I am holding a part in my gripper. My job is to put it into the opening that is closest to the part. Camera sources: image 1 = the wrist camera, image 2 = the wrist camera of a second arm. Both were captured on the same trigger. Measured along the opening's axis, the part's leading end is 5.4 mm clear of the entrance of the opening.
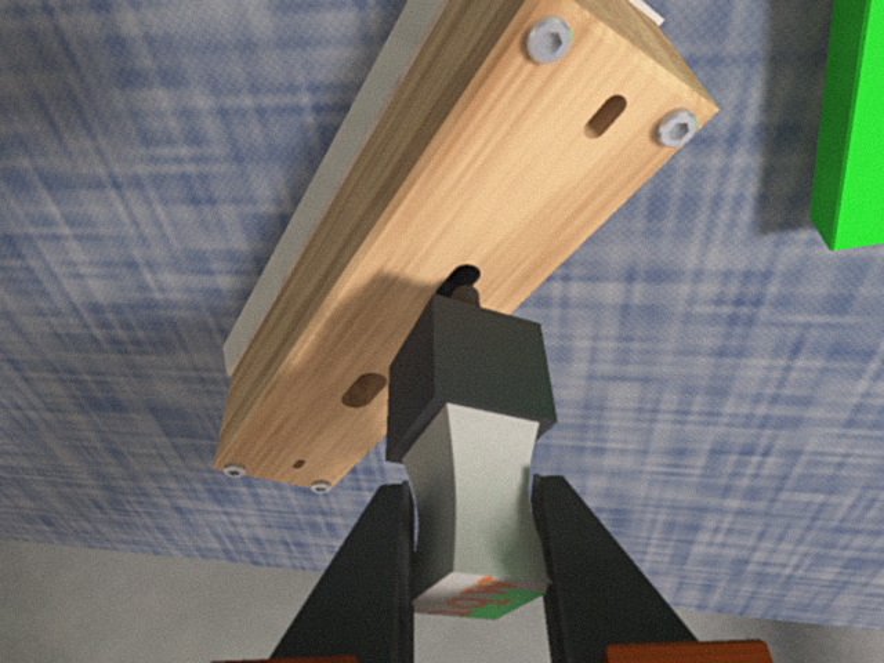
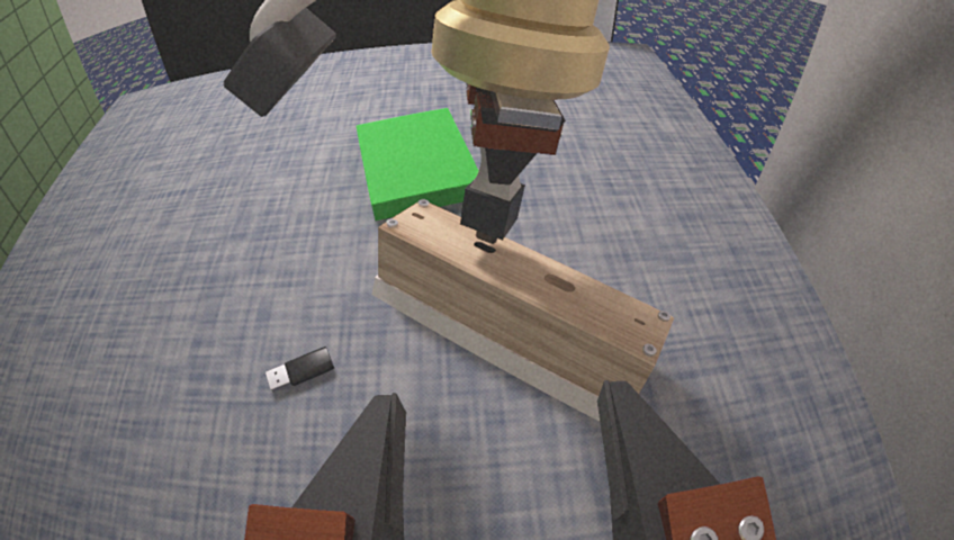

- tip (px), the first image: (459, 303)
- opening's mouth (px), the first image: (457, 284)
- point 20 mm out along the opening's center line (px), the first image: (466, 359)
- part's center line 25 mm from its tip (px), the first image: (465, 406)
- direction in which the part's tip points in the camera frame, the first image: [-0.02, -0.77, 0.63]
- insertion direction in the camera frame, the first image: [-0.07, -0.76, 0.64]
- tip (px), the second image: (486, 238)
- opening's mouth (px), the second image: (484, 247)
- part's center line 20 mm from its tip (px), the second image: (492, 207)
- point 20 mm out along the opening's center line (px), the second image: (489, 215)
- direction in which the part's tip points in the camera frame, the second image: [-0.14, 0.75, 0.65]
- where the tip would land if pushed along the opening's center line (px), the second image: (484, 247)
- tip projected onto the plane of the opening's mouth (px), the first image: (457, 284)
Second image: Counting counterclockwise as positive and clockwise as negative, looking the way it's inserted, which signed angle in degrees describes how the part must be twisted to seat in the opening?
-9°
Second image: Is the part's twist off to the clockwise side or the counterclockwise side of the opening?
counterclockwise
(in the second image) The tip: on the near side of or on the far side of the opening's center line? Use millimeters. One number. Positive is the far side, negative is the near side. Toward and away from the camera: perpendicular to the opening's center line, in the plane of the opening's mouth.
0.0
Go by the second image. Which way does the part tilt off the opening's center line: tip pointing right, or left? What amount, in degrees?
1 deg left
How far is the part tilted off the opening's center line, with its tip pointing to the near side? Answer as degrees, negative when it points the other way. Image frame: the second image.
-2
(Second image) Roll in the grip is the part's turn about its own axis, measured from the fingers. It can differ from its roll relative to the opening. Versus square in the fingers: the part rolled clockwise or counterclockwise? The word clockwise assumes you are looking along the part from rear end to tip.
clockwise
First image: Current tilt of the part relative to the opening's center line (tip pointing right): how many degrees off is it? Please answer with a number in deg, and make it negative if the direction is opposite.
3
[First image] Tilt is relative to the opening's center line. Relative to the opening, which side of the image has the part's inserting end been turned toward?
Right
